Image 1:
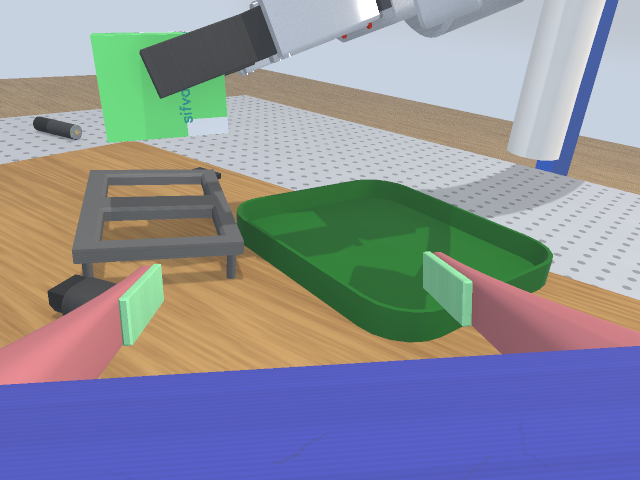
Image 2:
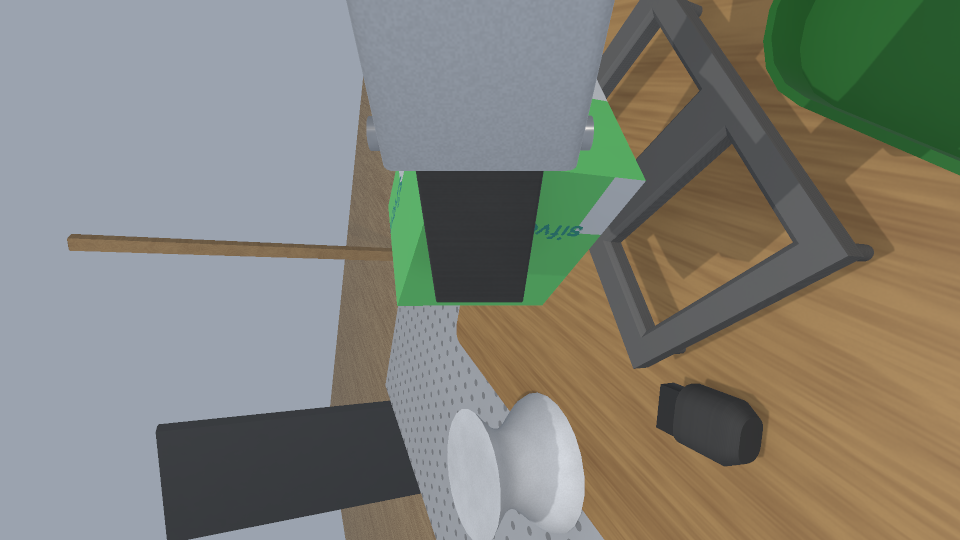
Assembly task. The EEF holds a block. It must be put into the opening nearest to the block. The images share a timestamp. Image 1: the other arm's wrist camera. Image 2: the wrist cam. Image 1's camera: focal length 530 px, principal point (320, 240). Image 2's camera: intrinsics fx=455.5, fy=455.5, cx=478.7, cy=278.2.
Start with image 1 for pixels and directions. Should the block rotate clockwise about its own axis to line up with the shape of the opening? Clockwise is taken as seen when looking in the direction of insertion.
Yes

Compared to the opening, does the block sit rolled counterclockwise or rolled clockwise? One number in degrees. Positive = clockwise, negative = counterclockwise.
-3

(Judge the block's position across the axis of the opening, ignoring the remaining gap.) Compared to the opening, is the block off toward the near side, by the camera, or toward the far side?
Toward the far side, 8 mm.

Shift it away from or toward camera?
Toward

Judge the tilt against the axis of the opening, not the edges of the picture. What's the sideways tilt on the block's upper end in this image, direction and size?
Left, 5°

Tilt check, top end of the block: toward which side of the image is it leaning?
Left

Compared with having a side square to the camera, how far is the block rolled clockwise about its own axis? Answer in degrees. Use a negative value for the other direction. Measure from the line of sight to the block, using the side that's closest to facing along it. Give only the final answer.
-4

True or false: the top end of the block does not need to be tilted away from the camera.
True

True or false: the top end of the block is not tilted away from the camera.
False

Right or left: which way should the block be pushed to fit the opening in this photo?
It should be pushed to the left.
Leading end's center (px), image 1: (166, 130)
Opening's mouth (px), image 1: (160, 221)
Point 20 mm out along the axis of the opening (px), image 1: (159, 186)
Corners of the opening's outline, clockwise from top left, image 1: (103, 208), (212, 206), (221, 233), (99, 239)
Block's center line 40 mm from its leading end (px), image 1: (157, 51)
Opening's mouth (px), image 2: (679, 241)
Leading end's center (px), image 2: (566, 202)
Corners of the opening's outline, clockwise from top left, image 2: (607, 241), (722, 134), (788, 241), (642, 331)
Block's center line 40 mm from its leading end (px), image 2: (439, 191)
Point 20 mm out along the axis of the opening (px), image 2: (636, 238)
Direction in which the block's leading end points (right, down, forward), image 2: [0.94, 0.02, 0.34]
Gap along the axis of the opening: 49 mm
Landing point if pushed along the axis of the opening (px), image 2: (679, 214)
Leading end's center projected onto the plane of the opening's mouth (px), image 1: (169, 215)
